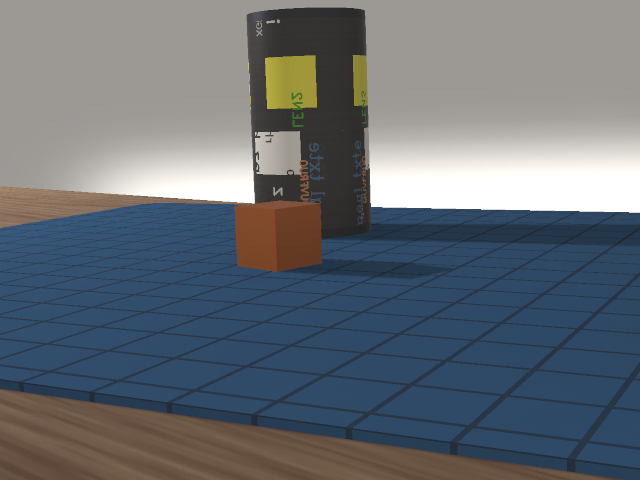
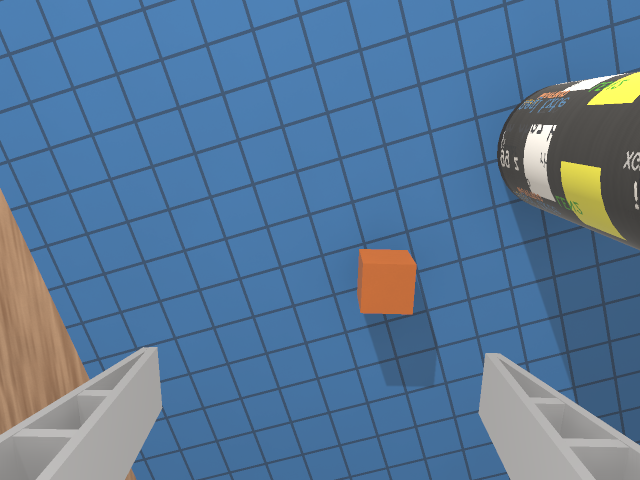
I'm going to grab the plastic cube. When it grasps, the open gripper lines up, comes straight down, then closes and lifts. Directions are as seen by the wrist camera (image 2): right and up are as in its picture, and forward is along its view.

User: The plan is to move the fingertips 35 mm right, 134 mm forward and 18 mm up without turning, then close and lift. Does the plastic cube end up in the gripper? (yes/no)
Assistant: yes

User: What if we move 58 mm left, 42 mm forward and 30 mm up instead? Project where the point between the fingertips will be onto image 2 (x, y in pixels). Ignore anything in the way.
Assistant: (149, 255)

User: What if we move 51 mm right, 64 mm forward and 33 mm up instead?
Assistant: (452, 244)

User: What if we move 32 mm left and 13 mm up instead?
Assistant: (190, 329)

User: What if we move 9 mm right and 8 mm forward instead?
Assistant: (353, 371)

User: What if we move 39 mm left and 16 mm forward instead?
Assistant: (181, 364)

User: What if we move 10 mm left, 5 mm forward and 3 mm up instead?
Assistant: (282, 362)

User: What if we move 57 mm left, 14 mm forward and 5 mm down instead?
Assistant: (116, 382)

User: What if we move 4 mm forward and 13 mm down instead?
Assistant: (320, 426)
